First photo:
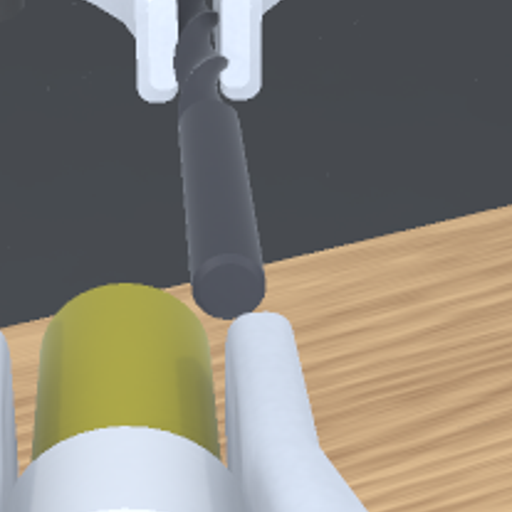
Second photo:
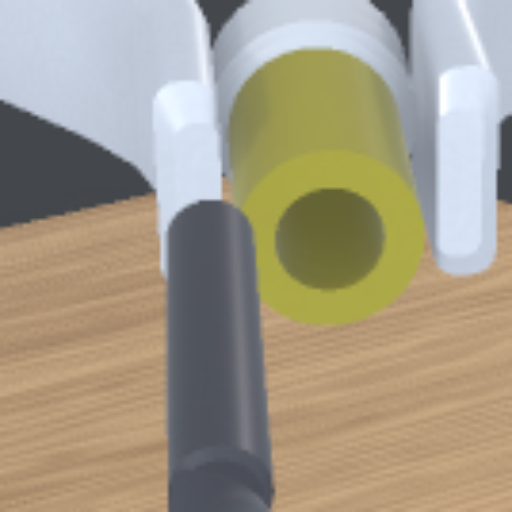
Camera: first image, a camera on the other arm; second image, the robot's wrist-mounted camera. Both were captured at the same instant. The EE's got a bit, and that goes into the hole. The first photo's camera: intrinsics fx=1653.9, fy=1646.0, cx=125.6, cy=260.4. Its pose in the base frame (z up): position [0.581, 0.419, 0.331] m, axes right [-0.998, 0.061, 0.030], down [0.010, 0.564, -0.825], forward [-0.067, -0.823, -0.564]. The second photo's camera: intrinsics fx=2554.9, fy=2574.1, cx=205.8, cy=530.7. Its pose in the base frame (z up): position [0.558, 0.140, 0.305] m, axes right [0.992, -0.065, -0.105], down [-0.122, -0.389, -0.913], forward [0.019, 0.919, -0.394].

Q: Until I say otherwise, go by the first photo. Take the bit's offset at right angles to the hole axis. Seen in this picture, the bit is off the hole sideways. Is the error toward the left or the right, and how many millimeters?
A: Toward the right, 8.7 mm
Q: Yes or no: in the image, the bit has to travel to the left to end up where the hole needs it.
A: Yes
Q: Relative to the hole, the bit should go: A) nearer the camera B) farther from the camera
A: B
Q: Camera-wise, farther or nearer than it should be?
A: Nearer
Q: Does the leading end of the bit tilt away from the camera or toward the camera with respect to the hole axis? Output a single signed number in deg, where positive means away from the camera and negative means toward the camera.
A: -0.4
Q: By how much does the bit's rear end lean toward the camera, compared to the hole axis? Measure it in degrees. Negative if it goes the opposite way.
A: -0.4
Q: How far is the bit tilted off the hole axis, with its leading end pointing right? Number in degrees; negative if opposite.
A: -0.1
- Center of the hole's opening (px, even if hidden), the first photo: (125, 358)
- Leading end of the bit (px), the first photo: (229, 290)
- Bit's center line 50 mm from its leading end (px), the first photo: (202, 76)
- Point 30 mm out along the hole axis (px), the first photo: (123, 198)
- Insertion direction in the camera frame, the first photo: [0.00, 0.46, -0.89]
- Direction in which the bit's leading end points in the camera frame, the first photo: [0.00, 0.45, -0.89]
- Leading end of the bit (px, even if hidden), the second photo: (210, 237)
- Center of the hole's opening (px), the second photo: (330, 239)
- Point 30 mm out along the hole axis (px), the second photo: (359, 440)
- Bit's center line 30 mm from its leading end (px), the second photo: (219, 448)
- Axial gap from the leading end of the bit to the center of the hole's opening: 5.3 mm
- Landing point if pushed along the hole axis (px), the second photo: (208, 206)
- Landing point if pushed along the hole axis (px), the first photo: (233, 322)
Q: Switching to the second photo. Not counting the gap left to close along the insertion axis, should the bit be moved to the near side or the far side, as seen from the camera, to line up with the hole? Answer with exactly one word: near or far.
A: far
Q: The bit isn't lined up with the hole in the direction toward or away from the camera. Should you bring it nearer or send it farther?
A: Farther
